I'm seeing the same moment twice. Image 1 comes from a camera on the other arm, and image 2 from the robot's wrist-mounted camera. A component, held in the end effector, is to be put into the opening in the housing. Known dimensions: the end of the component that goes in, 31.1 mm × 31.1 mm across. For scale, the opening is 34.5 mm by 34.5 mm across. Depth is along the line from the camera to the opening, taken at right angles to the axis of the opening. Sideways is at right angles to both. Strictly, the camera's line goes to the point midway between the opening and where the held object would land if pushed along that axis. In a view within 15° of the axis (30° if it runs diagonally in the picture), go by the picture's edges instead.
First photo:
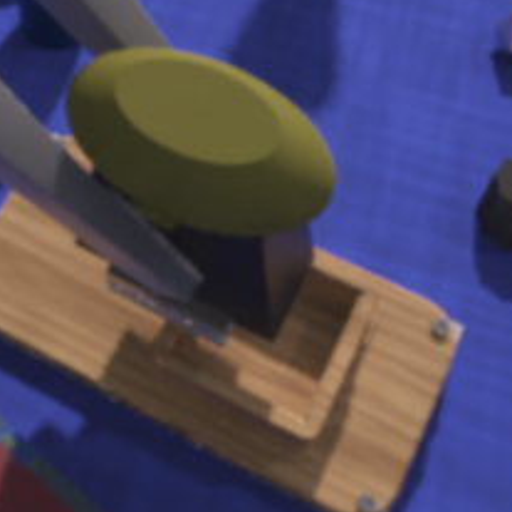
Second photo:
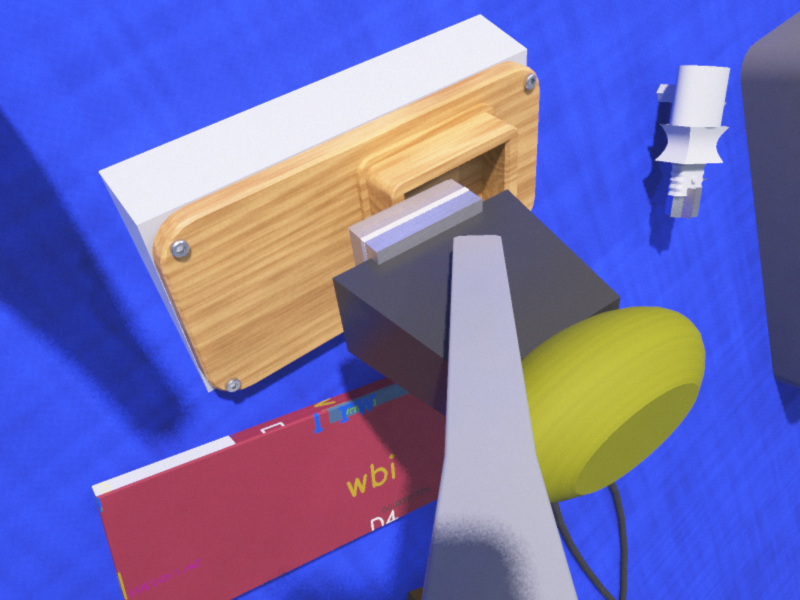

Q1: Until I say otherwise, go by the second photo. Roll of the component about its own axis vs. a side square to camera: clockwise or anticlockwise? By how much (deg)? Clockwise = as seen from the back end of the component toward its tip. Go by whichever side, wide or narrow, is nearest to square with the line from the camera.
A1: 34° clockwise
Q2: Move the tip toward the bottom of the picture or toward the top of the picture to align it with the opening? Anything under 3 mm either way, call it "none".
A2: Up
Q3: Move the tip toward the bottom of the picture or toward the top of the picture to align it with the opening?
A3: Up
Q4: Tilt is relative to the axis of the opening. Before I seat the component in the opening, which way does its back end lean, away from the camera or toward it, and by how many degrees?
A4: Toward the camera, by 2 degrees.
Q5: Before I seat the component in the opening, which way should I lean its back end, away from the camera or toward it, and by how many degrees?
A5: Away from the camera, by 2 degrees.
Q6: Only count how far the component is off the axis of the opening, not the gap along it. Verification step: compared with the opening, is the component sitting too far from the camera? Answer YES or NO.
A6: NO
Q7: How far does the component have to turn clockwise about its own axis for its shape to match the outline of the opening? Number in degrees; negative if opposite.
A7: 0
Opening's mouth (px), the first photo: (266, 321)
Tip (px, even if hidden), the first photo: (192, 268)
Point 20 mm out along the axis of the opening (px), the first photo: (273, 293)
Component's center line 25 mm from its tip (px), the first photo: (193, 226)
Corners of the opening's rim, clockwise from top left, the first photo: (231, 231), (360, 293), (303, 418), (170, 349)
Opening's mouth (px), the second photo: (461, 221)
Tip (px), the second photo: (404, 249)
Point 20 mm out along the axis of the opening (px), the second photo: (511, 255)
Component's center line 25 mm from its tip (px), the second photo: (464, 297)
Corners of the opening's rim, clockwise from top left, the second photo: (406, 195), (507, 143), (506, 242), (417, 295)
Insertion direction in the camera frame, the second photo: [-0.60, -0.51, 0.62]
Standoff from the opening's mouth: 2.2 mm
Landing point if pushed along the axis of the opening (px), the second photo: (399, 246)
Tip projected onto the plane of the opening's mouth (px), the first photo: (192, 271)
